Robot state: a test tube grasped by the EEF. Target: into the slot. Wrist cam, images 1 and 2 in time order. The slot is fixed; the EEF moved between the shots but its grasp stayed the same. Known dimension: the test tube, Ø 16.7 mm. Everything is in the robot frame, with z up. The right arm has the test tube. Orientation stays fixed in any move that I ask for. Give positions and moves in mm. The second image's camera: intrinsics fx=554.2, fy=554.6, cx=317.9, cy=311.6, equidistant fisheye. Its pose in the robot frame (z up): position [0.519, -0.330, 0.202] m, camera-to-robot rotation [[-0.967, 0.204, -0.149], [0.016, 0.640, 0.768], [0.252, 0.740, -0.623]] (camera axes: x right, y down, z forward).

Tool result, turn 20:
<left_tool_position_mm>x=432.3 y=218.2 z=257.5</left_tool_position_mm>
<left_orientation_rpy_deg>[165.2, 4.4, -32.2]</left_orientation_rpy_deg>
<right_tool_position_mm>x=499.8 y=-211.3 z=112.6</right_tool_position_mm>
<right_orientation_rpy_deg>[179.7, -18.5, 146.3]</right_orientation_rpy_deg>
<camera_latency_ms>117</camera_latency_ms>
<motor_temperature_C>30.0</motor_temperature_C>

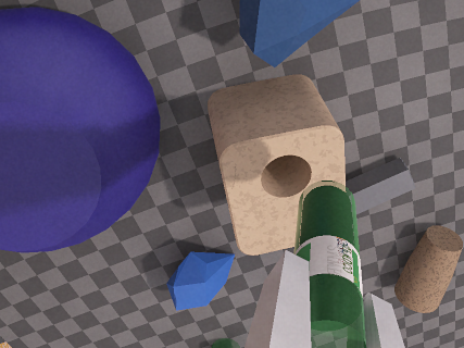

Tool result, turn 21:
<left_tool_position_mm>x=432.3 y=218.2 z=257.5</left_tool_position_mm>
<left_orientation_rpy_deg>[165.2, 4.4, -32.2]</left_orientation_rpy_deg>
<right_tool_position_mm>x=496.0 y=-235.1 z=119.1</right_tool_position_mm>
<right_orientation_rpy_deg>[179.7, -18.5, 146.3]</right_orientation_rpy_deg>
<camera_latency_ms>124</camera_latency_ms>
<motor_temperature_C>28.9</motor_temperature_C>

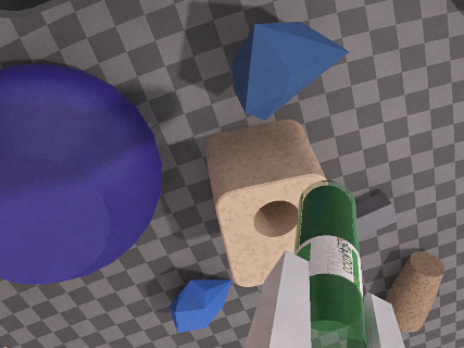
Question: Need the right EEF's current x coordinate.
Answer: 496.0
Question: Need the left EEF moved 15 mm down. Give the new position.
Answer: x=432.3 y=218.2 z=242.5
